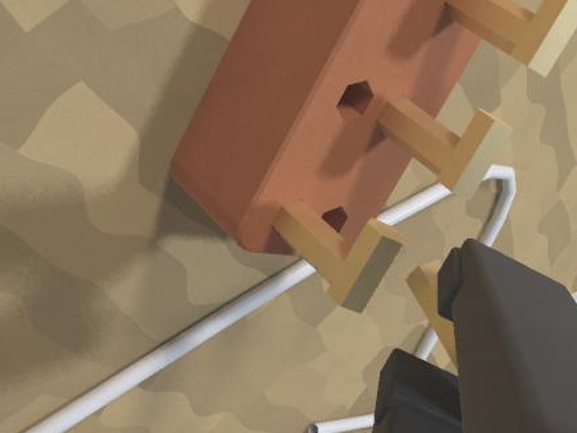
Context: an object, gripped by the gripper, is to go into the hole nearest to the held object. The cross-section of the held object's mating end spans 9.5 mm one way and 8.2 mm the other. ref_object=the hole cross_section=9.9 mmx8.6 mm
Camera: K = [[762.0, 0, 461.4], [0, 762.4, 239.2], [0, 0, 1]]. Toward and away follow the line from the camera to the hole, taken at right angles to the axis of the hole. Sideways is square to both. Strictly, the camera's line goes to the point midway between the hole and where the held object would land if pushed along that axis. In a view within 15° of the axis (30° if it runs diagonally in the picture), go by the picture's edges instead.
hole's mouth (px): (331, 223)
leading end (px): (424, 272)
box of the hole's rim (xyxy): [314, 206, 347, 240]
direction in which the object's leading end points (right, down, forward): [-0.47, -0.72, 0.52]
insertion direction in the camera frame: [-0.69, -0.56, 0.47]
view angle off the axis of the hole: 54°
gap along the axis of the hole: 28 mm
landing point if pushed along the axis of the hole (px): (343, 202)
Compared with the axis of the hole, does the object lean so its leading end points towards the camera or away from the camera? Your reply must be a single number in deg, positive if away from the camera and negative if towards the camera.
3
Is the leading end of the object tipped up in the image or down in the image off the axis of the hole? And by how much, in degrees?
up, 16°
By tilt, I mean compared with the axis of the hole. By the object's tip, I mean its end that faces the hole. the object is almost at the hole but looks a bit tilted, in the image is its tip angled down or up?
its tip is angled up.
